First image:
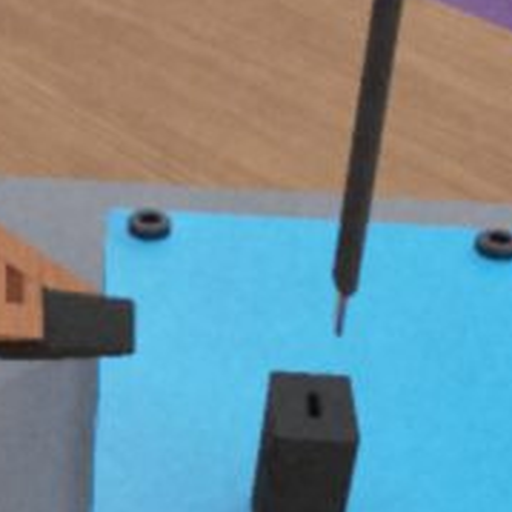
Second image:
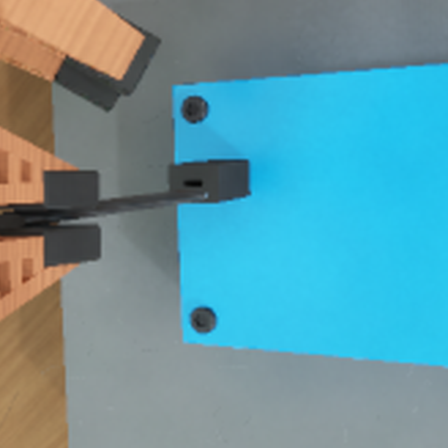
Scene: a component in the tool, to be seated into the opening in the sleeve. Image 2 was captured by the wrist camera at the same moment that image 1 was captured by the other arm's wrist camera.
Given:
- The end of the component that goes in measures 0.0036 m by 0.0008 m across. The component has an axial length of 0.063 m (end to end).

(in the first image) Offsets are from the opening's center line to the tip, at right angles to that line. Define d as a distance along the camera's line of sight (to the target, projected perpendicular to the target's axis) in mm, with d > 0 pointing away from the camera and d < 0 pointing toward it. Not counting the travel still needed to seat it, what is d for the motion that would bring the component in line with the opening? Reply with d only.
-4
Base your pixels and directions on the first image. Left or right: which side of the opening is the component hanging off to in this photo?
right
